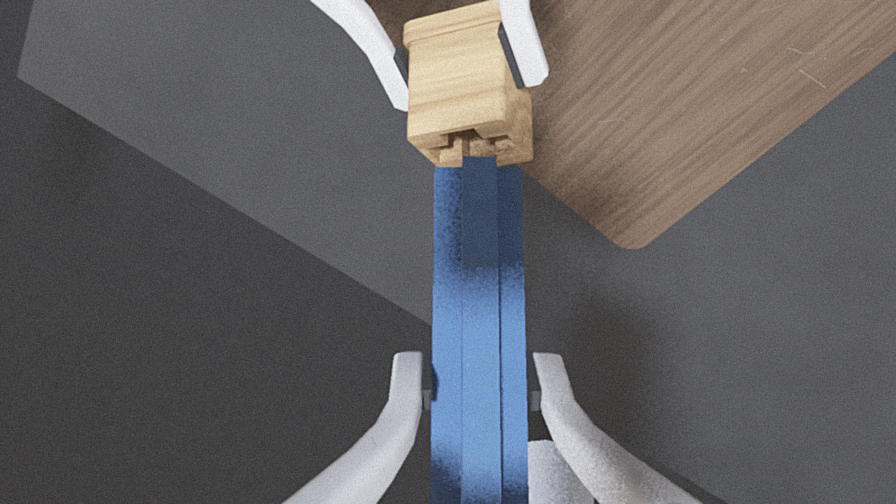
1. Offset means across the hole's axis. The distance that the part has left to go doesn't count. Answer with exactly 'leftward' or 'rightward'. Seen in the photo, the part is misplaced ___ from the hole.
rightward

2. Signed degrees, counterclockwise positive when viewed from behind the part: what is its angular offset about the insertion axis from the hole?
-24

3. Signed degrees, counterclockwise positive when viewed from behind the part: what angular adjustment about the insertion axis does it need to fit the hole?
+24

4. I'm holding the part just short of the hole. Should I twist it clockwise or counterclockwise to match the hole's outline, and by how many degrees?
Counterclockwise, 24 degrees.

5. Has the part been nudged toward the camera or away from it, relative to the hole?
Toward it

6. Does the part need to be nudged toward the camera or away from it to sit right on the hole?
Away from it
